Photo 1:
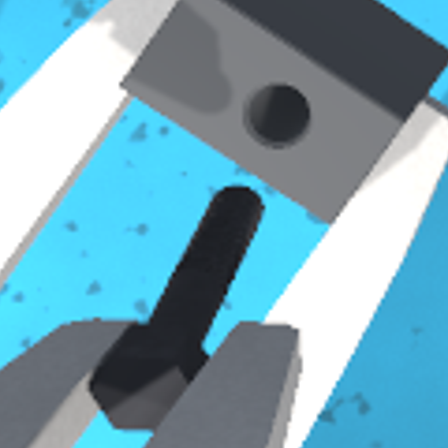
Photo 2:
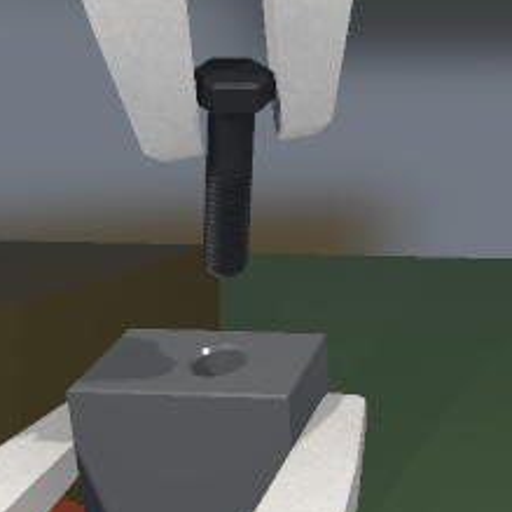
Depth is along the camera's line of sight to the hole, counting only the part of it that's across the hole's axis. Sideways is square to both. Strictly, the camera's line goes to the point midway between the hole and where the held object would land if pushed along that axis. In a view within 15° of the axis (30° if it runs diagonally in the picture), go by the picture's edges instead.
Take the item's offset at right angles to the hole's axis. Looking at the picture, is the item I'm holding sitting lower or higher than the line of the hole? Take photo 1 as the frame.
lower
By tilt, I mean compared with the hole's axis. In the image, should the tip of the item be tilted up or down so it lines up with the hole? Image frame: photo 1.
down
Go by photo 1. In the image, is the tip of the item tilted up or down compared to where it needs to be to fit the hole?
up
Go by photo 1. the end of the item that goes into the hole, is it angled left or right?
left
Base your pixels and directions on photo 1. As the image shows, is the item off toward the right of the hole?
Yes
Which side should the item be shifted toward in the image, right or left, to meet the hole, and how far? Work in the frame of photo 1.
Left, 1.2 mm
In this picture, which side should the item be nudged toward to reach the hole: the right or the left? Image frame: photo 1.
It should be nudged toward the left.
